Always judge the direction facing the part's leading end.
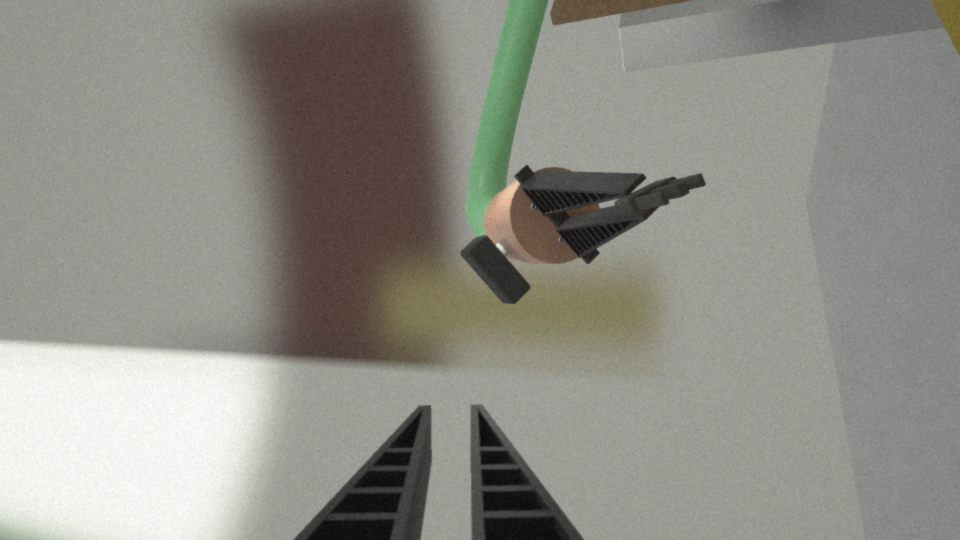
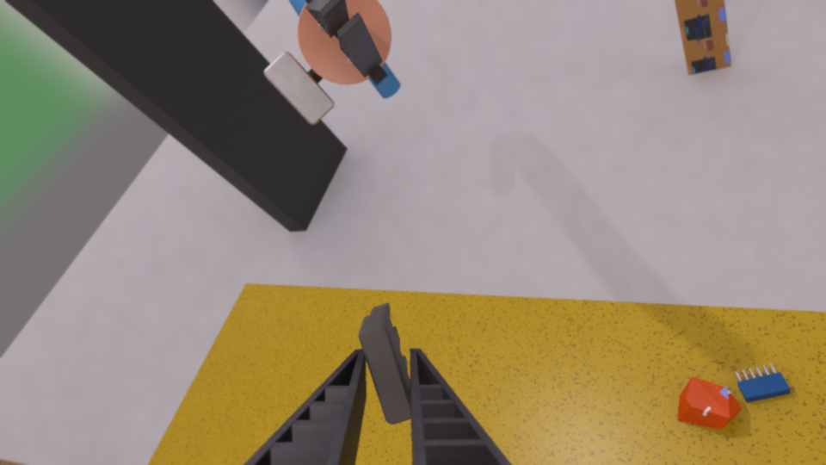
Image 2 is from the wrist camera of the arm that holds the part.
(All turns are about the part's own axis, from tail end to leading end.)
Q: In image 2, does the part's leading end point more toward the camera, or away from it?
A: Away

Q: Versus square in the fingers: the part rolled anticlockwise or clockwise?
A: Clockwise
